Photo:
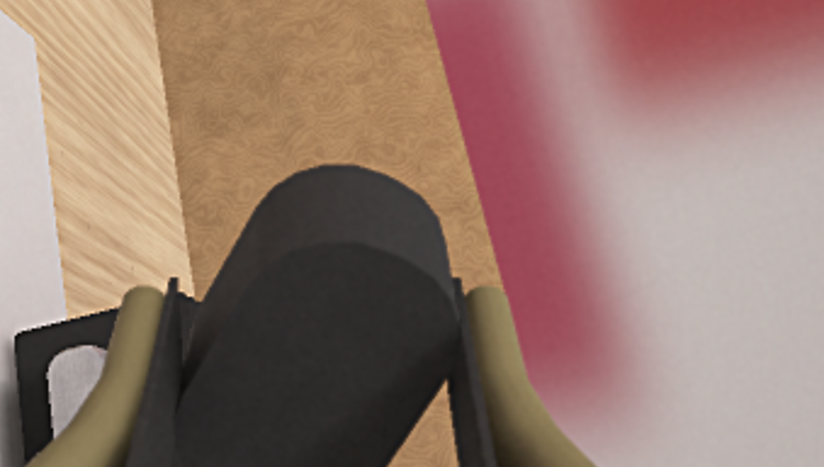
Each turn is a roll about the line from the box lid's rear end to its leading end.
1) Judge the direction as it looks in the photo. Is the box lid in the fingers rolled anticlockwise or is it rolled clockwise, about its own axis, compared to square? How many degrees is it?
Clockwise, 28°
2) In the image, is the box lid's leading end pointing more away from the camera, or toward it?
Away
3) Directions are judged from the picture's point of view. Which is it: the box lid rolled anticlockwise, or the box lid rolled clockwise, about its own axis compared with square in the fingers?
Clockwise
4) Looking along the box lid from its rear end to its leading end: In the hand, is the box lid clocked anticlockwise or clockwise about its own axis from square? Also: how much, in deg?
Clockwise, 28°
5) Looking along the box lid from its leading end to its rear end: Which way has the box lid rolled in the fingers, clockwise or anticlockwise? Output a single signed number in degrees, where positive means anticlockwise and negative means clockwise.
28
